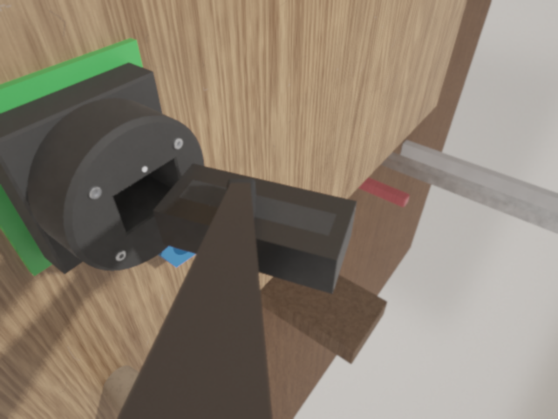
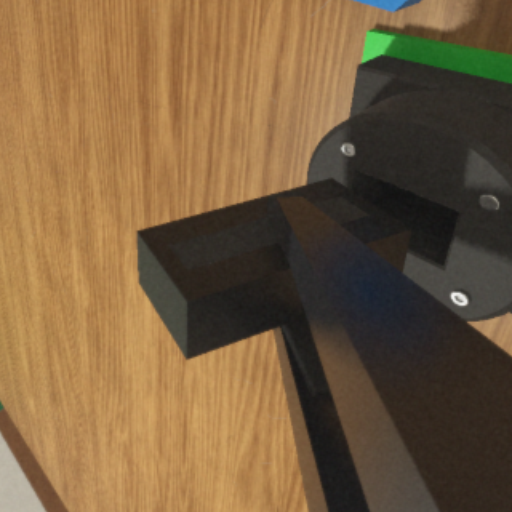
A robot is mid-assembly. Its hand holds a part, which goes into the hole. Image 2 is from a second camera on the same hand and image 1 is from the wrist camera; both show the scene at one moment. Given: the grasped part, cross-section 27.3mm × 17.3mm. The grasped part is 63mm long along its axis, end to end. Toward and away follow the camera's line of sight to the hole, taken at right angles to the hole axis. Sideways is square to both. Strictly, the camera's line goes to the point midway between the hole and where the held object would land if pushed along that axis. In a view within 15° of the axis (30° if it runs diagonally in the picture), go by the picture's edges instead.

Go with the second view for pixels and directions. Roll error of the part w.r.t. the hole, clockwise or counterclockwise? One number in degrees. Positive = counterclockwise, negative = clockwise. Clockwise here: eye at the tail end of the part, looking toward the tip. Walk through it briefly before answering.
Across its tip, its midline runs from (329, 202) to (406, 256)
Matched to the hole, that would run from (329, 201) to (406, 257)
So it's rolled about 1° counterclockwise
So: 1
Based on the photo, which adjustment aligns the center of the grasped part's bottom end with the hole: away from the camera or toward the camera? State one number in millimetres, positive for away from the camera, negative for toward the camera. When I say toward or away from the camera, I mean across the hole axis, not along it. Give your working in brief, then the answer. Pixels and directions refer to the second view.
The second view: tip at (364, 227), hole at (396, 216)
The first view: tip at (178, 203), hole at (151, 195)
Let g be the gap along the axis, d the offset away from the second view's camera, and s the offset downward in the second view
s ≈ -2.7 mm
In the second view it looks 8.0 mm out along the axis: 0.61 g + 0.79 d + 0.01 s = 8.0
In the first view it looks 9.4 mm out along the axis: 0.74 g - 0.32 d - 0.59 s = 9.4
Solving: g = 11.2 mm, d = 1.5 mm
So: -1.5
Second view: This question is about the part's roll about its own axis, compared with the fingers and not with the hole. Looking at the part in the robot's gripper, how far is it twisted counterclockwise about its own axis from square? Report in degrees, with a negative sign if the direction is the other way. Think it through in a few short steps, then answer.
Across its tip, its midline runs from (329, 202) to (406, 256)
Square in the fingers, that would run from (329, 202) to (406, 256)
So it's rolled about 0°
So: 0
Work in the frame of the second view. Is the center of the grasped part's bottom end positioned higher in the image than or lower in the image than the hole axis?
Higher
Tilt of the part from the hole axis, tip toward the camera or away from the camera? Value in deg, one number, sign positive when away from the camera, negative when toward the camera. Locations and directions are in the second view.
-8
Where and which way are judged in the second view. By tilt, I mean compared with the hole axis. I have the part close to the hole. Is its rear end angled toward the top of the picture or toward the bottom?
Top
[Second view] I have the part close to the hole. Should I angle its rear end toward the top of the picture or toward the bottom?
Bottom
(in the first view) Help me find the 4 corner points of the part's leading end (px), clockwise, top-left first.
(192, 163), (199, 197), (163, 244), (152, 210)
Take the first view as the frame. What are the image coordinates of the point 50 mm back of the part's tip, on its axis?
(306, 236)
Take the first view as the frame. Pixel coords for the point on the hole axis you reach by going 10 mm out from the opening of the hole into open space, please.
(169, 206)
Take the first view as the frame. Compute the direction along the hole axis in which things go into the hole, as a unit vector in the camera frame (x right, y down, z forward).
[-0.80, -0.41, 0.44]
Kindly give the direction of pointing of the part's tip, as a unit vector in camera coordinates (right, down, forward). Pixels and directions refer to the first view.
[-0.94, -0.23, 0.25]
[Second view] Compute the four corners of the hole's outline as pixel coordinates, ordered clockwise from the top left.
(353, 170), (458, 213), (442, 267), (344, 219)
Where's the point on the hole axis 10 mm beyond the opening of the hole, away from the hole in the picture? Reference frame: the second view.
(377, 231)
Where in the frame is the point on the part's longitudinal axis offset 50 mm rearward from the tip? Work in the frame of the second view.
(207, 276)
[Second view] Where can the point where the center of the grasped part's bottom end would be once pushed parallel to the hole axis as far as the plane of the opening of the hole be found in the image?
(385, 211)
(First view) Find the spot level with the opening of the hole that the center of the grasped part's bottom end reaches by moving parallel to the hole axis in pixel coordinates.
(158, 191)
